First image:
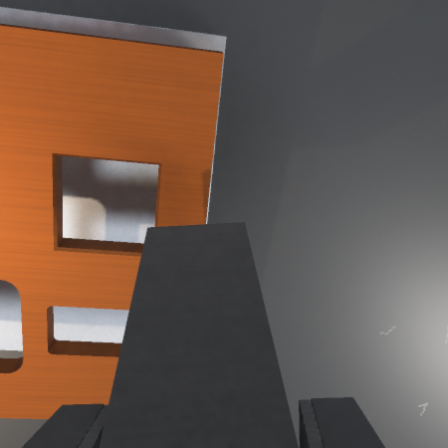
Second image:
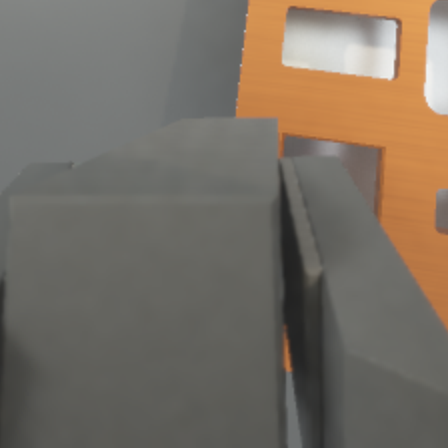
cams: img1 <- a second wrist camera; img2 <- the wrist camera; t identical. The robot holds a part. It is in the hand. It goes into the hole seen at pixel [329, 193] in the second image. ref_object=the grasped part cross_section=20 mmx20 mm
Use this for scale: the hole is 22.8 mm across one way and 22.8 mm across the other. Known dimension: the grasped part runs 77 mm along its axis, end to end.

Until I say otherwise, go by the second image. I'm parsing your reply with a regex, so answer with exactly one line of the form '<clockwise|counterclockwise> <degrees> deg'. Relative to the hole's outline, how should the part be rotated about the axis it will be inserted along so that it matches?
clockwise 8 deg
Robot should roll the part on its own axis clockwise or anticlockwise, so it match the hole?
clockwise
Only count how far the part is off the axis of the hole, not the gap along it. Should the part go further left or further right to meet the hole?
right
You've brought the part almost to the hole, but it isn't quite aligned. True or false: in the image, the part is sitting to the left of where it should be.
True
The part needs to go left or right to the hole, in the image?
Right
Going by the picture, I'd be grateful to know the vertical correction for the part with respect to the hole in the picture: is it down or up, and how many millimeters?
Down, 8.0 mm
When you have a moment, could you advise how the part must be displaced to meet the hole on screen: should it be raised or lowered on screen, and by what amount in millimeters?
Lowered, 8.0 mm
